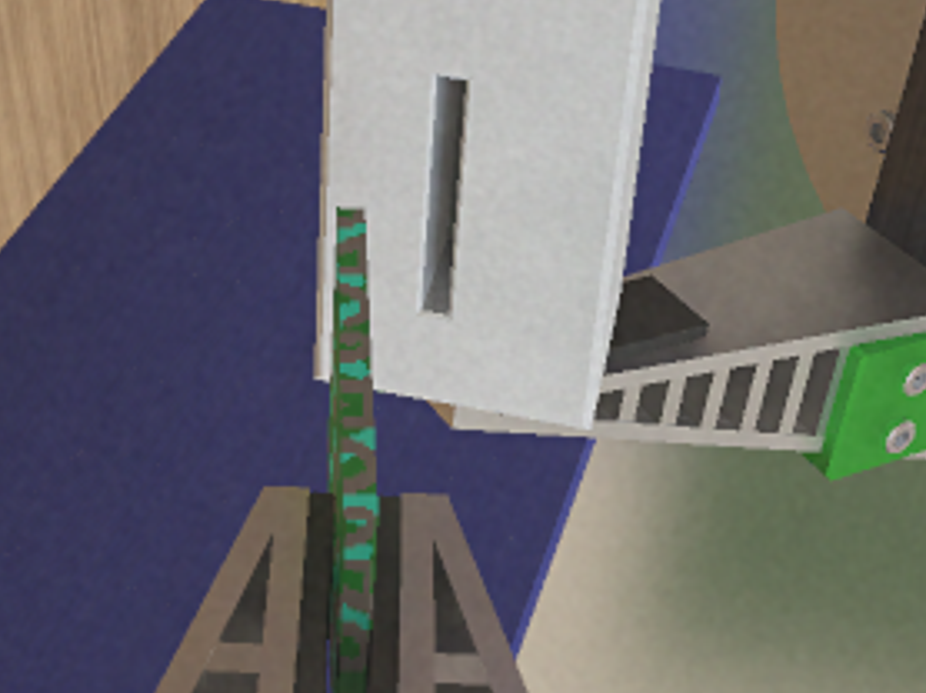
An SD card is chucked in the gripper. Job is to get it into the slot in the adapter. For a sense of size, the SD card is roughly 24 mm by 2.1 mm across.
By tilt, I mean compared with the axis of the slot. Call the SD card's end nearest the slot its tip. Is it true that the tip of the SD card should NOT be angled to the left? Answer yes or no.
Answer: yes

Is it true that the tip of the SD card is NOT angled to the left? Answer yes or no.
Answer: no

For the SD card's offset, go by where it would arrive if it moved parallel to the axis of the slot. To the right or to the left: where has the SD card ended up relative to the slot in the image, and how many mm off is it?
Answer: To the left, 3.4 mm

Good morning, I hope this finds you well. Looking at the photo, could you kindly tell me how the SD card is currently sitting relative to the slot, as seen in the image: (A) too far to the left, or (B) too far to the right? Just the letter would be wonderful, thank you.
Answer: A

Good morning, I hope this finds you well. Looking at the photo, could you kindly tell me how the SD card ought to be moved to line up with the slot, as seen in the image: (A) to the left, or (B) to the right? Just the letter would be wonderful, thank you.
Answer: B
